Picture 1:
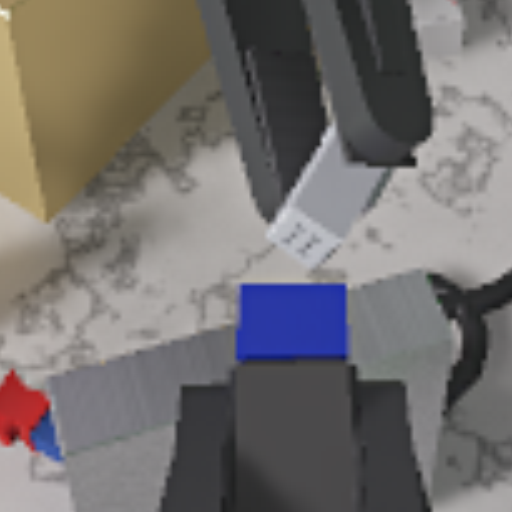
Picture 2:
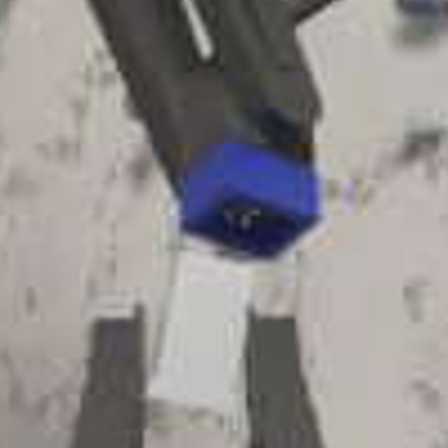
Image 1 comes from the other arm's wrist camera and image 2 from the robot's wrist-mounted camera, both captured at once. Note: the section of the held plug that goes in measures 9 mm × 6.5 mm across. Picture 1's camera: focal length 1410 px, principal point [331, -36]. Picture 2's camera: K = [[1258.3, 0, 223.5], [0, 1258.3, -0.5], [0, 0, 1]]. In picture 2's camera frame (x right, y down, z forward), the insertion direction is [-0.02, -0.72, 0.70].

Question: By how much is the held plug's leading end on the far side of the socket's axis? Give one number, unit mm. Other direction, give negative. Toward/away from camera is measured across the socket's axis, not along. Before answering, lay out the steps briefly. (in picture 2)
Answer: Picture 2: leading end at [213, 261], socket at [249, 226]
Picture 1: leading end at [301, 241], socket at [292, 311]
Let g be the gap along the axis, d the offset away from picture 2's camera, and s the offset to the right in picture 2
s ≈ -4.4 mm
In picture 2 it looks 3.8 mm out along the axis: 0.83 g + 0.56 d + 0.01 s = 3.8
In picture 1 it looks 7.2 mm out along the axis: 0.91 g - 0.23 d - 0.33 s = 7.2
Solving: g = 5.9 mm, d = -1.8 mm
Answer: -1.8
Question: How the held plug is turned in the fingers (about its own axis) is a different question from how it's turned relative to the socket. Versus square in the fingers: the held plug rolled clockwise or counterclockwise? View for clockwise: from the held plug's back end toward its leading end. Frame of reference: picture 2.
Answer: Clockwise
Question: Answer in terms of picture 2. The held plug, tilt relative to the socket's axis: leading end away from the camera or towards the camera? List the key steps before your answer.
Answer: If it were straight, the held plug would be seen about 58° from end-on
It's seen about 84° from end-on
Its back end leans 84 - 58 = 26° away from the camera, so its leading end points towards the camera
Answer: Towards
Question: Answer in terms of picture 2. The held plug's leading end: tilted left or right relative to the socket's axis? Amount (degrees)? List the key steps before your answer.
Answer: Leading end at [213, 261]
10 mm back along its center line: [197, 348]
If it were straight, that would be at [215, 338]
The difference has a component of 19.0 px left
At about 8.87 px/mm, that's 19.0 / 8.87 = 2.1 mm
Its back end leans asin(2.1 / 10) = 12° that way, so its leading end points right
Answer: Right, 12 degrees
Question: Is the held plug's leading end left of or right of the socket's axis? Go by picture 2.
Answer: Left
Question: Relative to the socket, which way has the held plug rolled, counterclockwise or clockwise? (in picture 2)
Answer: Counterclockwise
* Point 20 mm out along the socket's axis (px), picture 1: [290, 145]
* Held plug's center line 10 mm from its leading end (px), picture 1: [344, 169]
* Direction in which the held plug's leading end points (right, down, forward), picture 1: [-0.45, 0.66, -0.60]
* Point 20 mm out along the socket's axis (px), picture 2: [257, 379]
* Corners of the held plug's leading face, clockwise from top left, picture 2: [172, 255], [180, 251], [256, 267], [245, 270]
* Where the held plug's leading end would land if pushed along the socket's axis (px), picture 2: [213, 219]
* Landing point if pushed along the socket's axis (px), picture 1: [302, 292]
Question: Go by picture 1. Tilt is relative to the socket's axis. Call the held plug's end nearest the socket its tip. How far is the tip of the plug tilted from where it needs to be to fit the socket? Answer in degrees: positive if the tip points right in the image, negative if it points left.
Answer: -29°
